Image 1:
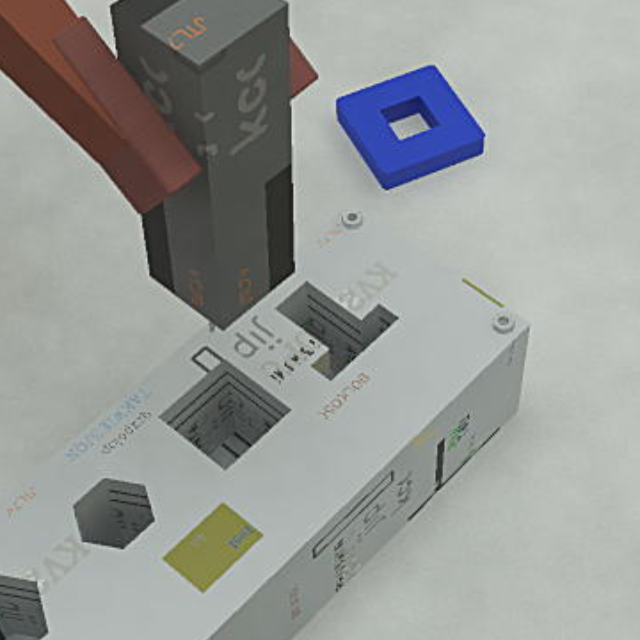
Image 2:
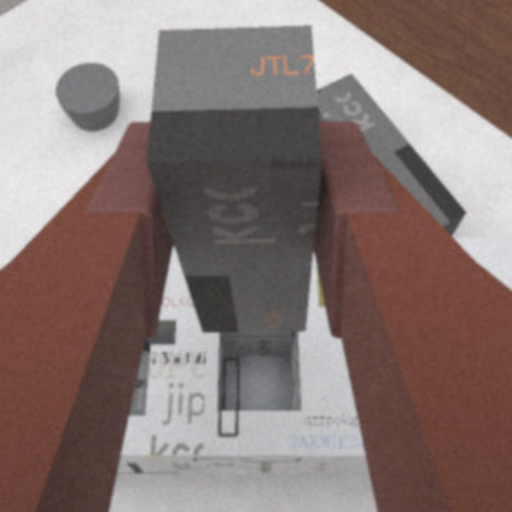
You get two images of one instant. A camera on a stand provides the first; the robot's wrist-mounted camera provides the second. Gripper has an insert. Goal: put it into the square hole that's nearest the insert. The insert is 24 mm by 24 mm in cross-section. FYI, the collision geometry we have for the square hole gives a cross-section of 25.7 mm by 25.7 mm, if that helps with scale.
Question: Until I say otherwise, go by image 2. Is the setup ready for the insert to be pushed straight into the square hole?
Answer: No. Swing the insert's tail end 3° right, pivoting on its tip. Move the insert 2 mm right and 5 mm down in the image. Then push it straight in.

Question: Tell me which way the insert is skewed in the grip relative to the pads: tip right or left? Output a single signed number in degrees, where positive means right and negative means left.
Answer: 3
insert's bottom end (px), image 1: x=222, y=274
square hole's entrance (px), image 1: x=225, y=413
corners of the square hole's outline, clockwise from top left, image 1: x=158, y=416, x=224, y=358, x=291, y=409, x=225, y=470
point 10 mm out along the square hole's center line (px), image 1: x=221, y=393
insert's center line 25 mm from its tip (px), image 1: x=216, y=201
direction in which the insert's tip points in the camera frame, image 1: [-0.03, 0.56, 0.83]
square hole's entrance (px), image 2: x=259, y=366
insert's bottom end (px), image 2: x=253, y=282
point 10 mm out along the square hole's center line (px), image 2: x=259, y=358
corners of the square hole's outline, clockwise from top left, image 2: x=219, y=325, x=298, y=325, x=301, y=411, x=217, y=410
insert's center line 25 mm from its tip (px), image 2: x=249, y=240
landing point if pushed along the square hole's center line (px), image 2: x=251, y=351
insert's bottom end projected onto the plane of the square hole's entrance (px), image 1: x=243, y=417

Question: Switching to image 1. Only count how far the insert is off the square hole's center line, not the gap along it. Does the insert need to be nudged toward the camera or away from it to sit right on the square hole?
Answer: Away from it

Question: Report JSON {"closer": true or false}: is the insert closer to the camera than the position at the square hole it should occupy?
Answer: {"closer": true}
